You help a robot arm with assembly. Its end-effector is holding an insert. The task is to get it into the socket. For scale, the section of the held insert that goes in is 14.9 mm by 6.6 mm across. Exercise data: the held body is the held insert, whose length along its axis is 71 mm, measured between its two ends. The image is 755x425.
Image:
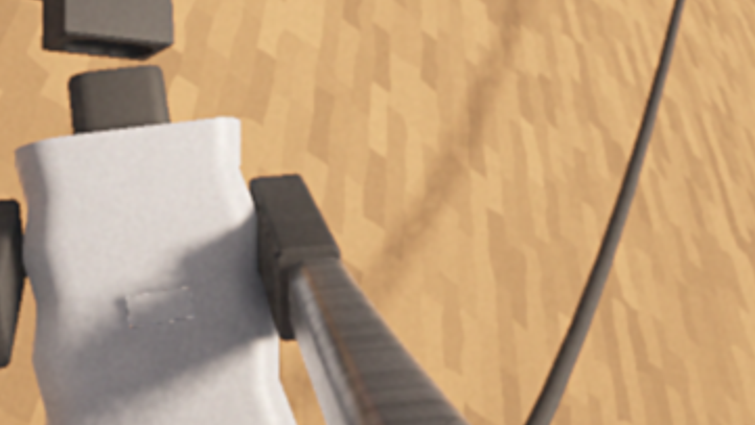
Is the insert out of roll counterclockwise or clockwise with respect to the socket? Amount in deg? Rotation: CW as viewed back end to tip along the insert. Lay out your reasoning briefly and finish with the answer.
Across its tip, its midline runs from [69, 78] to [159, 68]
Matched to the socket, that would run from [72, 73] to [154, 72]
So it's rolled about 19° counterclockwise
Answer: 19 degrees counterclockwise

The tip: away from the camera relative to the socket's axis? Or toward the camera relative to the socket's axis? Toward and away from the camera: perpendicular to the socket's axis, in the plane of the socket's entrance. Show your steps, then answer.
Tip at [114, 73], socket at [108, 48]
Gap along the axis ≈ 4.6 mm
Pushed straight in, it lands at [114, 44]
Its miss has a component of 4.4 px toward the camera
Scale that way ≈ 1.88 px/mm
Offset = 4.4 / 1.88 = 2.3 mm
Answer: toward

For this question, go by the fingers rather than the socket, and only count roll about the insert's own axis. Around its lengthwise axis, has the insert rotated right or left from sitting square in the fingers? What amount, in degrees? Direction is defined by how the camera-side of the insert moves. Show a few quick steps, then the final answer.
Across its tip, its midline runs from [69, 78] to [159, 68]
Square in the fingers, that would run from [69, 80] to [159, 66]
So it's rolled about 9° right
Answer: 9 degrees right

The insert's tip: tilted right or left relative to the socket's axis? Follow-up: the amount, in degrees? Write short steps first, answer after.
Tip at [114, 73]
30 mm back along its center line: [143, 282]
If it were straight, that would be at [119, 285]
The difference has a component of 23.7 px right
At about 7.24 px/mm, that's 23.7 / 7.24 = 3.3 mm
Its back end leans asin(3.3 / 30) = 6° that way, so its tip points left
Answer: 6 degrees left

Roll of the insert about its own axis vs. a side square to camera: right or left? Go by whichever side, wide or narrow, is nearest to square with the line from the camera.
right

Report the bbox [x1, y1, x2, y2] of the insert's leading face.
[69, 64, 160, 82]

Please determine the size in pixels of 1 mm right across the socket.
6.4

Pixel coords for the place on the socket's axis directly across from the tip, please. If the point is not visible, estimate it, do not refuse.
[108, 77]
